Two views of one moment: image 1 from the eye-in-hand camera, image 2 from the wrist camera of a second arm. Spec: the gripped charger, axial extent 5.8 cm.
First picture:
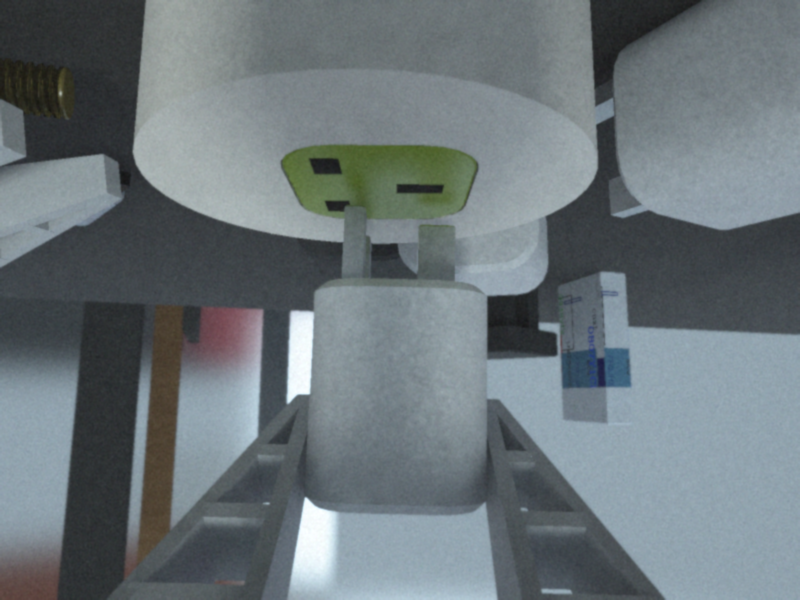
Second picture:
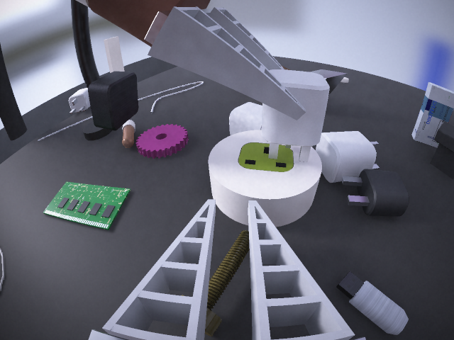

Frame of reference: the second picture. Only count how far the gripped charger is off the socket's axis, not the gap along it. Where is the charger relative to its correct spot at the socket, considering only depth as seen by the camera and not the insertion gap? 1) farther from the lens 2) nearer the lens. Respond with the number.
1
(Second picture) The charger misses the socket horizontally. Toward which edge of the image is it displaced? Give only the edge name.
right
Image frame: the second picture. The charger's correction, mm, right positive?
-15.6 mm
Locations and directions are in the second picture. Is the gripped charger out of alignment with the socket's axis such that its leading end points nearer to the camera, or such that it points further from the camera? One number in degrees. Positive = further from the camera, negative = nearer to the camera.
+1
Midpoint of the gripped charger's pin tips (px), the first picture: [402, 225]
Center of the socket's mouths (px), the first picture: [381, 188]
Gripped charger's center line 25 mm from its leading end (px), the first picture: [399, 338]
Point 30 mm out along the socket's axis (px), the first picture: [379, 341]
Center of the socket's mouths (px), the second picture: [266, 155]
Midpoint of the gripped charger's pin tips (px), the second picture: [287, 151]
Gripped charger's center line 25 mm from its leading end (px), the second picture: [291, 121]
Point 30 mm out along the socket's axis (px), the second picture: [269, 119]
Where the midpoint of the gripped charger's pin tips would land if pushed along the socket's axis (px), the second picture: [287, 154]
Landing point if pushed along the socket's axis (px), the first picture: [402, 213]
